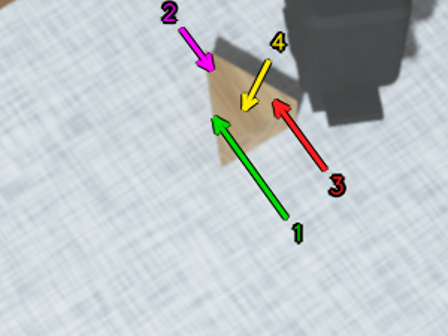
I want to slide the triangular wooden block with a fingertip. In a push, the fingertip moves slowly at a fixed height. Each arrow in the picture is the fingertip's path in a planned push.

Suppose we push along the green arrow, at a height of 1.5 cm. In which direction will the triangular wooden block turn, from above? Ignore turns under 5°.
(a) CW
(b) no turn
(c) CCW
a
